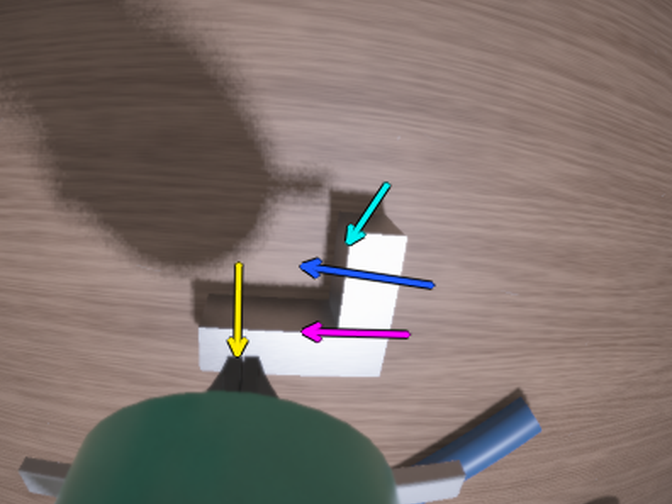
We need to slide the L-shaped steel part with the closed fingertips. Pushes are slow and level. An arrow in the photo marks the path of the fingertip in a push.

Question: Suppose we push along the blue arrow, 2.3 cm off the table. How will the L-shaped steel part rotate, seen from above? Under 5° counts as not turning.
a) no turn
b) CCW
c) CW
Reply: b
